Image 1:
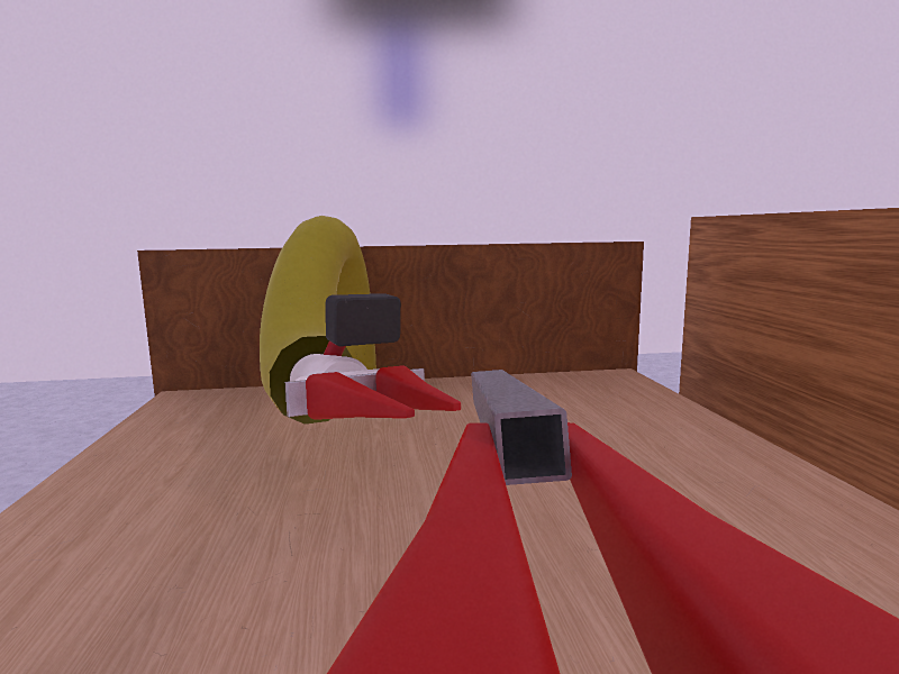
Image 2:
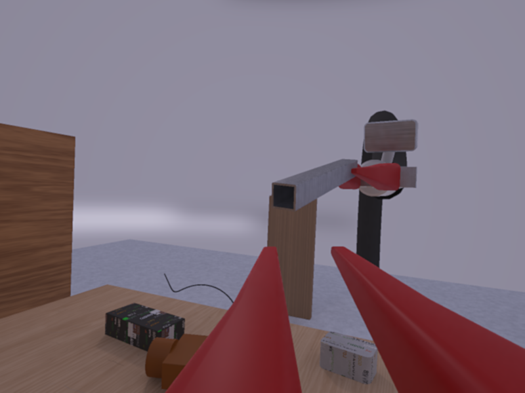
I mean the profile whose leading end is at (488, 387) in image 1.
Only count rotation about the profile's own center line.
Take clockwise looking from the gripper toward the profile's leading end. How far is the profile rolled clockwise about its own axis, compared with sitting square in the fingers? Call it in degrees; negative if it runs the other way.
-4

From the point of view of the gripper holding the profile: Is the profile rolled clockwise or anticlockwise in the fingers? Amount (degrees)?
Anticlockwise, 4 deg
